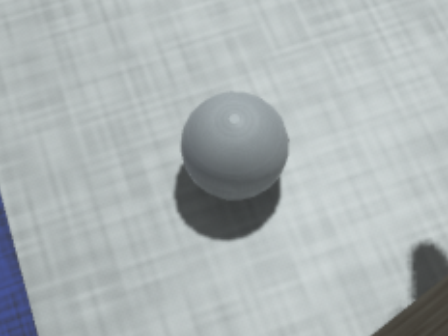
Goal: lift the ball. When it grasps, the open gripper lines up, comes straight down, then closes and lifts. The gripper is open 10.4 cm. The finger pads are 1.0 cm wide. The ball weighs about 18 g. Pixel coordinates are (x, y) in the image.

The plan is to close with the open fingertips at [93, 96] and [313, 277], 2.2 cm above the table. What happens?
It slips out as the fingers close.
